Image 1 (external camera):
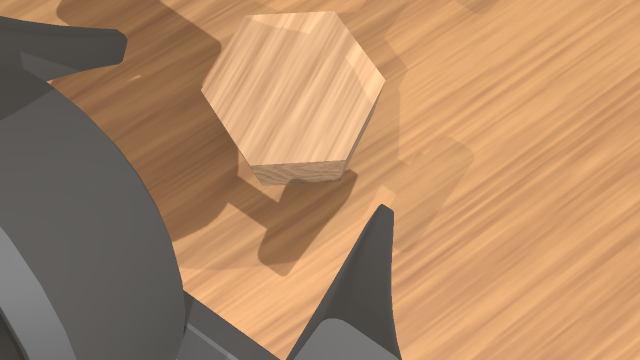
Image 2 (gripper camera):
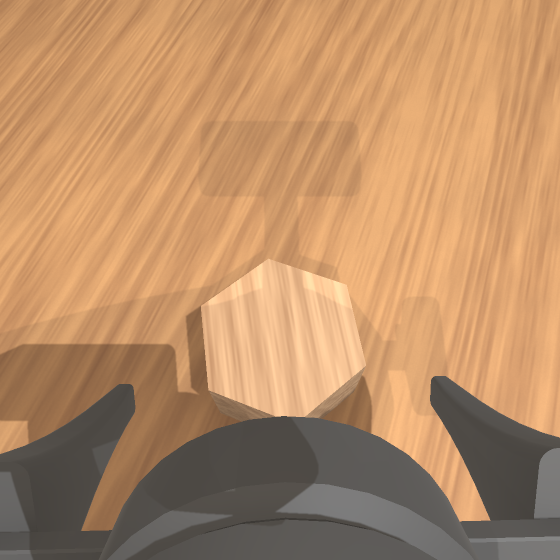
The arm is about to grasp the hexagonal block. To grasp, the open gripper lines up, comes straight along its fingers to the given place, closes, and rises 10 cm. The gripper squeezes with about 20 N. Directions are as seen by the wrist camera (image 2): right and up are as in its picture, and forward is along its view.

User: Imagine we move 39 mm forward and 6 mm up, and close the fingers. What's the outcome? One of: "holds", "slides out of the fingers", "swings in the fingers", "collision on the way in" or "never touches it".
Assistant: holds

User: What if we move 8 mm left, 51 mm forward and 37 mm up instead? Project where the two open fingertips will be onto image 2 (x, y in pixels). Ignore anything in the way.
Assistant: (150, 289) and (380, 283)

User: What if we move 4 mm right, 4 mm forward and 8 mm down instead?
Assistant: (149, 417) and (438, 409)

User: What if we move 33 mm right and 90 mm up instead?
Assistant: (227, 142) and (523, 134)

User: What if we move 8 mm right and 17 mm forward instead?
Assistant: (167, 387) and (437, 380)
